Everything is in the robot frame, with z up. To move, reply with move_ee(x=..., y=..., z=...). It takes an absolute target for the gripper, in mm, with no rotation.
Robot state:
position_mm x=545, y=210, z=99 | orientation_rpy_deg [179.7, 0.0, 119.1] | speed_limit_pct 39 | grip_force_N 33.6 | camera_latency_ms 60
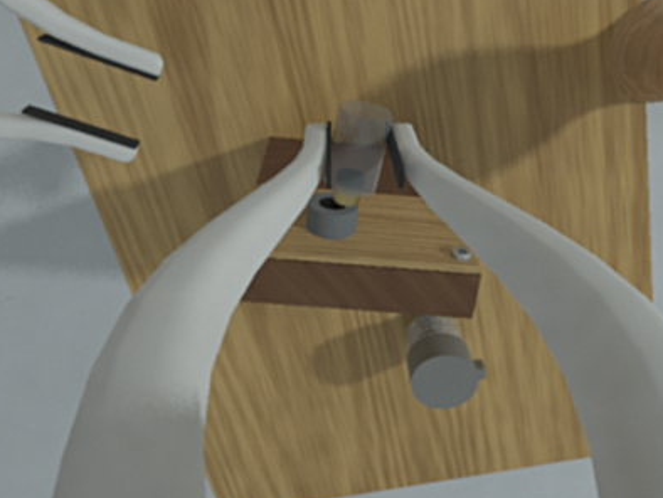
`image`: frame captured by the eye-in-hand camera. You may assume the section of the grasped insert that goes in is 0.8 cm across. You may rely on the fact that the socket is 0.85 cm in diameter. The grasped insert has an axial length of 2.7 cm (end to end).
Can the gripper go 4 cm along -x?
move_ee(x=505, y=210, z=99)

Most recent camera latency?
60 ms
